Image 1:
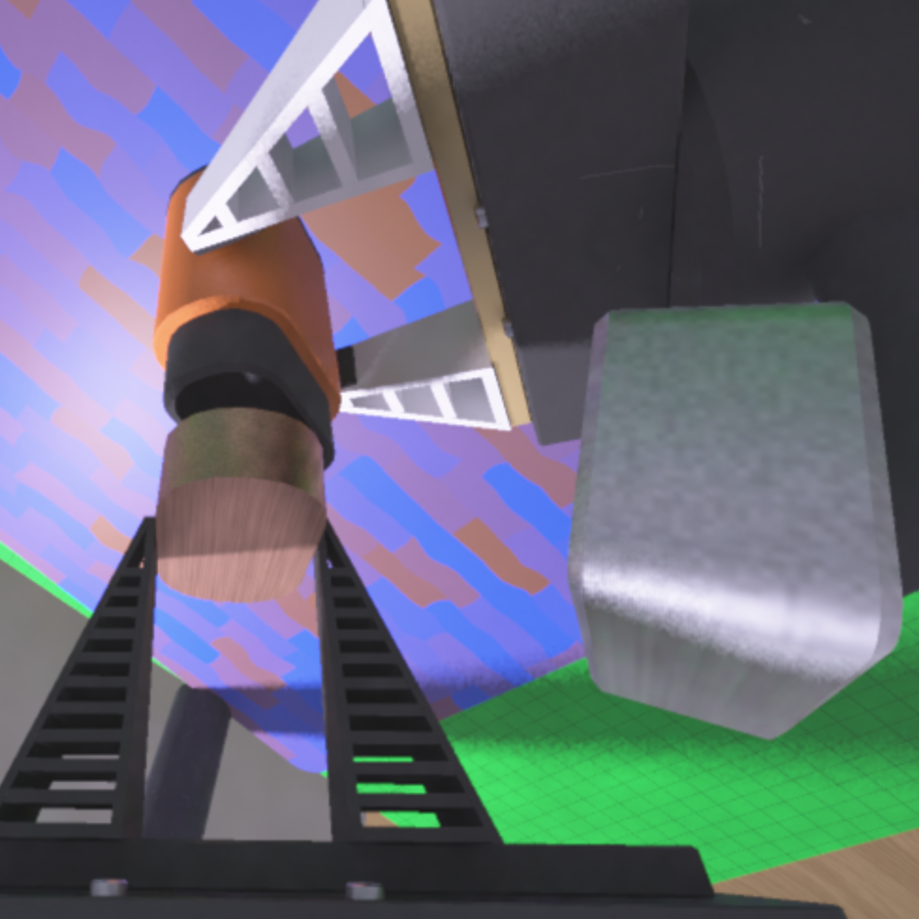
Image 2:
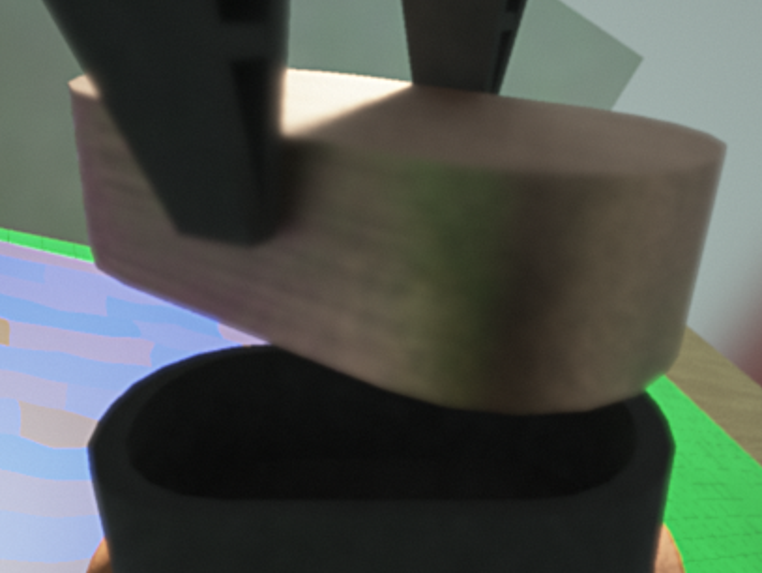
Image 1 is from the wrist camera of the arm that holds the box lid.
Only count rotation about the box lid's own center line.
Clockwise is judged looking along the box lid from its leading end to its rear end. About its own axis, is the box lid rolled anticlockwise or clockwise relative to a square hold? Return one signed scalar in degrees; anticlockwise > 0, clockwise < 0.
5
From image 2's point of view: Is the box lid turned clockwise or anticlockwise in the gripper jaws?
Clockwise
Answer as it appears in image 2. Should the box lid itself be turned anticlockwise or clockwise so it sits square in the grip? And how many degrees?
Anticlockwise, 5 degrees
